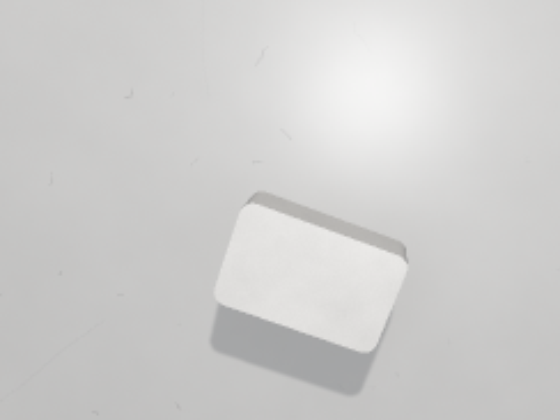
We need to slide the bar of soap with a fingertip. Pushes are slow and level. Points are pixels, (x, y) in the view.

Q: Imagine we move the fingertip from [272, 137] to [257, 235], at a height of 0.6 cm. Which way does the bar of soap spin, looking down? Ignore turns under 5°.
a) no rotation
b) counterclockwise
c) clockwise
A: b
